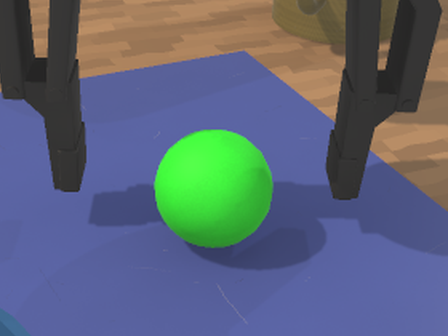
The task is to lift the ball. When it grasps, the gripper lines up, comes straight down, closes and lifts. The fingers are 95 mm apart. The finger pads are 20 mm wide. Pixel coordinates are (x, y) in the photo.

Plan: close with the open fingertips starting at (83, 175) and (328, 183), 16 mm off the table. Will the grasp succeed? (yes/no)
yes
